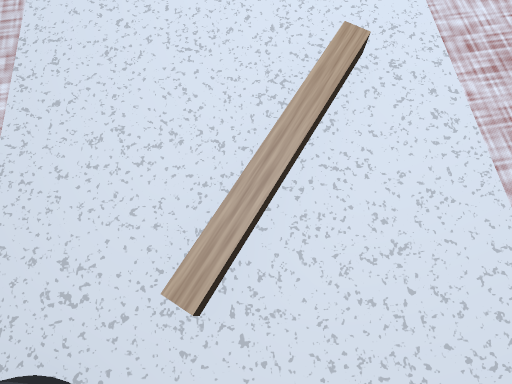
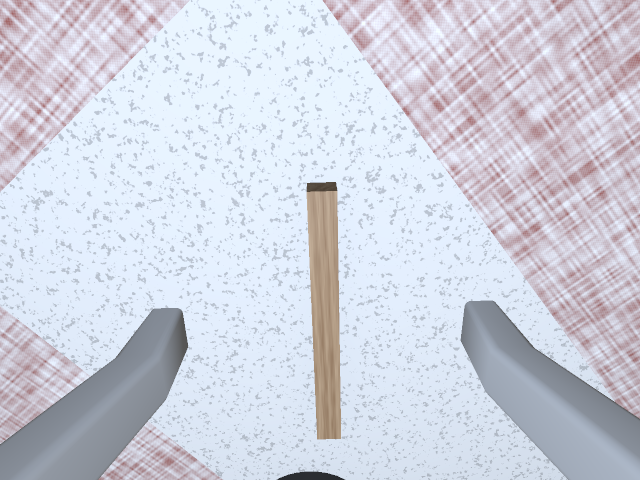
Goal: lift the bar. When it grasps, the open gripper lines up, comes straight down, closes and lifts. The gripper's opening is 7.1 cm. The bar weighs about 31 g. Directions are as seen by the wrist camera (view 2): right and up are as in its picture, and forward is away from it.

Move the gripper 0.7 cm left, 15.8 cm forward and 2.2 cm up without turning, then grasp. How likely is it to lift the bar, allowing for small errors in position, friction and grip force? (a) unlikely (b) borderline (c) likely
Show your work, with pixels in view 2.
Open fingertips: [250, 241] and [369, 238]
Their height above the table: 0.7 cm
Way in: clear.
The fingers overlap it by 1.0 cm from their tips.
Width at the pads: 1.7 cm
Once gripped, the pads press on it head-on.
Weight: about 31 g
Center of mass: [325, 322], 5.8 cm horizontally from the middle of where it's gripped
The pads can hold that.
Answer: c
